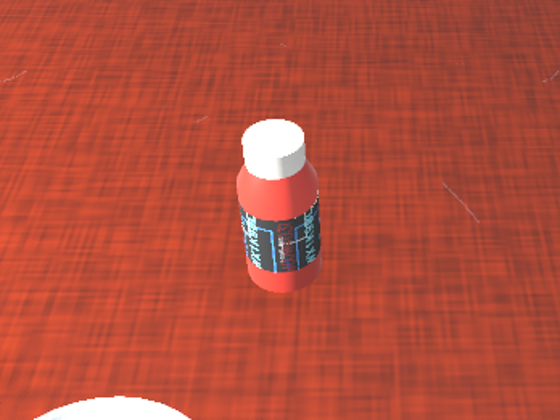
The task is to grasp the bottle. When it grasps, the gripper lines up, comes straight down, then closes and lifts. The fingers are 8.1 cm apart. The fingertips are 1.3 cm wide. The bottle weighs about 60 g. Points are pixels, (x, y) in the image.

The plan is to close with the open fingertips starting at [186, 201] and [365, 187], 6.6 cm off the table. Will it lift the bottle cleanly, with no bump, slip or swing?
No
